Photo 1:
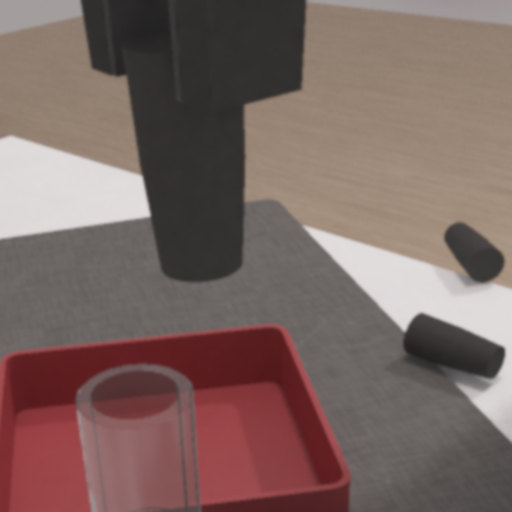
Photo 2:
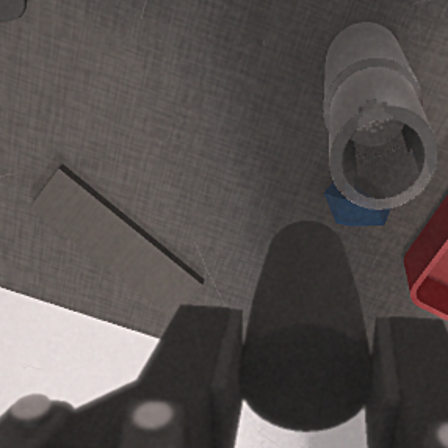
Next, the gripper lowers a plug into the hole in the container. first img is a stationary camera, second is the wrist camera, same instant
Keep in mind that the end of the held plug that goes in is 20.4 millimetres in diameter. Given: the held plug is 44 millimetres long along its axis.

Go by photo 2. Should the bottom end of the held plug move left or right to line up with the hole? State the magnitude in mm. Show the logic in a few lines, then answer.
Tip at [306, 256], hole at [382, 160]
Gap along the axis ≈ 37.1 mm
Pushed straight in, it lands at [310, 191]
Its miss has a component of 73.6 px left
Scale that way ≈ 3.86 px/mm
Offset = 73.6 / 3.86 = 19.1 mm
Answer: Right, 19.1 mm

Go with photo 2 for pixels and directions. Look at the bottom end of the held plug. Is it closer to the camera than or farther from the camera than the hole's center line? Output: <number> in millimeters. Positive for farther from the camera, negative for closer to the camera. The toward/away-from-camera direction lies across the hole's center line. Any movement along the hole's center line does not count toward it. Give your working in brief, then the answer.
Photo 2: tip at [306, 256], hole at [382, 160]
Photo 1: tip at [201, 264], hole at [134, 394]
Let g be the gap along the axis, d the offset away from photo 2's camera, and s the offset to the right in photo 2
s ≈ -19.1 mm
In photo 2 it looks 15.8 mm out along the axis: 0.34 g + 0.93 d + 0.16 s = 15.8
In photo 1 it looks 24.8 mm out along the axis: 0.84 g + 0.3 d + 0.45 s = 24.8
Solving: g = 37.4 mm, d = 6.6 mm
Answer: 6.6

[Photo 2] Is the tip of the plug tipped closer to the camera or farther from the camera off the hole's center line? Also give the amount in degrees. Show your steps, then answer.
If it were straight, the plug would be seen about 28° from end-on
It's seen about 27° from end-on
Its rear end leans 28 - 27 = 1° closer to the camera, so its tip points farther from the camera
Answer: Farther, 1 deg

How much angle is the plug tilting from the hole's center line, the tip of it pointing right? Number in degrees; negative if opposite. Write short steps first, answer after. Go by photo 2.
Tip at [306, 256]
30 mm back along its center line: [305, 332]
If it were straight, that would be at [300, 334]
The difference has a component of 5.5 px right
At about 5.62 px/mm, that's 5.5 / 5.62 = 1.0 mm
Its rear end leans asin(1.0 / 30) = 2° that way, so its tip points left
Answer: -2
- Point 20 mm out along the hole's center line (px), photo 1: [127, 319]
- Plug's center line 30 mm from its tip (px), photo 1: [188, 117]
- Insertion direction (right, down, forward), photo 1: [0.05, 0.85, 0.52]
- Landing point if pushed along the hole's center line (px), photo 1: [209, 415]
